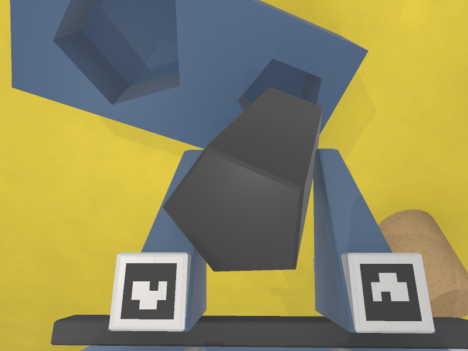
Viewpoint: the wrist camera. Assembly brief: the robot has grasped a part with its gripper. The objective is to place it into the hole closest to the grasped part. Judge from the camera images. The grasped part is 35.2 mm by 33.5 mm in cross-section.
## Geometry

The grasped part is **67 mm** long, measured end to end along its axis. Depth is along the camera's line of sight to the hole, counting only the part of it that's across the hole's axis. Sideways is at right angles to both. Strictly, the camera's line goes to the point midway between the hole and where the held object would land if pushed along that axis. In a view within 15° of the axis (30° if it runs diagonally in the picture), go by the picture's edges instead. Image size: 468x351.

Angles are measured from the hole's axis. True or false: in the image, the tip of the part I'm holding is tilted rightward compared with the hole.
True
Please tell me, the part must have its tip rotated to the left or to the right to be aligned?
To the left.
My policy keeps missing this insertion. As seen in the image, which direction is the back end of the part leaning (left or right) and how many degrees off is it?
Left, 14 degrees
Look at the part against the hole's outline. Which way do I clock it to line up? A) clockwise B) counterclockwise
A
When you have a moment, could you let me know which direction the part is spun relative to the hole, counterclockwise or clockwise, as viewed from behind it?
Counterclockwise
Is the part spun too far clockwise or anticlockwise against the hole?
anticlockwise
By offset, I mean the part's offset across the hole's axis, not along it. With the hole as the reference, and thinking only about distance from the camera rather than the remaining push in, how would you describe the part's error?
Further from the camera than the target
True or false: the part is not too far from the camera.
False
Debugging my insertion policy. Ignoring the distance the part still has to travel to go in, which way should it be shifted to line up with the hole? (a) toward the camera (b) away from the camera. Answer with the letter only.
a
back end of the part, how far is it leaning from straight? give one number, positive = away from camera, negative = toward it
-13°
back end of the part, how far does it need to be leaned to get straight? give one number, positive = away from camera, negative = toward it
+13°
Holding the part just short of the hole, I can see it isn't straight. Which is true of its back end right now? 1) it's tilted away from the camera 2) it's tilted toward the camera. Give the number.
2
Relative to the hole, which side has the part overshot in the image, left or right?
Left
